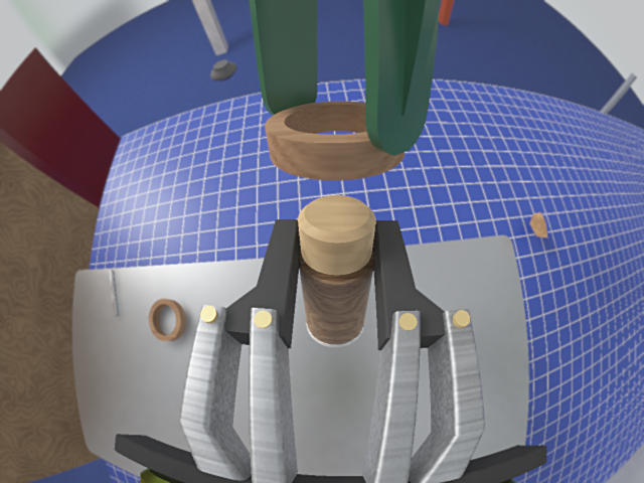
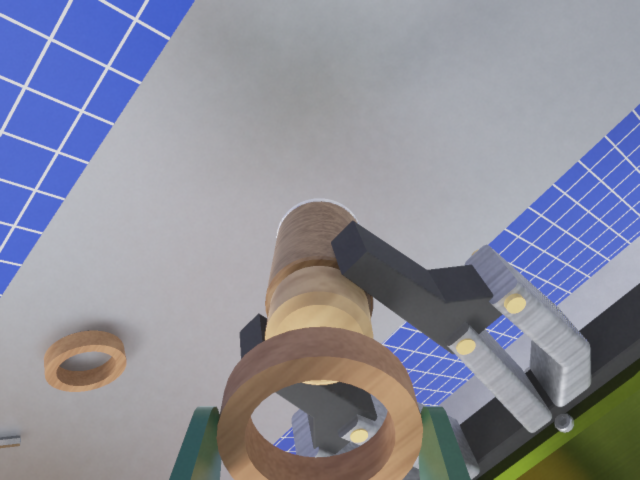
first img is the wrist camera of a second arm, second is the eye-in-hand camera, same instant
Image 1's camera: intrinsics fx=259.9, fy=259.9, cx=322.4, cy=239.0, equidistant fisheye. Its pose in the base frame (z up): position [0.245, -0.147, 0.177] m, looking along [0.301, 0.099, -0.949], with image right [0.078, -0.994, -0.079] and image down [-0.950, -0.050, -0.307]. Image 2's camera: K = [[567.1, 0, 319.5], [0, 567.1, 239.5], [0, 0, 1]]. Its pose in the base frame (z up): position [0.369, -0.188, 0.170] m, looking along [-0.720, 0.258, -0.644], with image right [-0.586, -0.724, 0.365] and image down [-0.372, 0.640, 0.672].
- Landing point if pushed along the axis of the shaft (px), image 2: (319, 344)
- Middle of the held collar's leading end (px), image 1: (337, 147)
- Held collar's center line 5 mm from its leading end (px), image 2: (319, 425)

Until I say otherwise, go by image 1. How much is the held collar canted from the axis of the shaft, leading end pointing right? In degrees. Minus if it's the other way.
1

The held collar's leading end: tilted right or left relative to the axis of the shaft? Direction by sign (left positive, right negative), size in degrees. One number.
-1
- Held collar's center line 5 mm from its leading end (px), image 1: (336, 129)
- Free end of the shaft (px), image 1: (337, 211)
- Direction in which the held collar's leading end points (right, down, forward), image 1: [0.05, 0.72, 0.69]
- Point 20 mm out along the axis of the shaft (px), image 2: (319, 406)

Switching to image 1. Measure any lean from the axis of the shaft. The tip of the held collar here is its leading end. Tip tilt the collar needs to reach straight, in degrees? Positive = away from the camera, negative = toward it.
-3°

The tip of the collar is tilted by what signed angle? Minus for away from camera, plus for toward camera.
-3°
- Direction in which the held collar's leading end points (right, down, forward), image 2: [-0.03, -0.43, 0.90]
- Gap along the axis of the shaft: 20 mm
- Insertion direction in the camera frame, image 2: [0.00, -0.37, 0.93]
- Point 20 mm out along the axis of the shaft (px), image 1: (337, 146)
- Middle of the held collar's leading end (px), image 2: (319, 405)
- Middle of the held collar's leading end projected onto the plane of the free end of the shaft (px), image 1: (336, 211)

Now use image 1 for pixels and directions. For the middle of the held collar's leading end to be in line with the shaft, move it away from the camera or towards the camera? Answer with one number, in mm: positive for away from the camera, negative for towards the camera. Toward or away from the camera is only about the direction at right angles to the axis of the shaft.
0
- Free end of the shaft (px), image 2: (319, 344)

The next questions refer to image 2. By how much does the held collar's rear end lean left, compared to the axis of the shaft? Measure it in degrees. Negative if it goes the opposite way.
-2

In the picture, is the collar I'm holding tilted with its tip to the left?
Yes
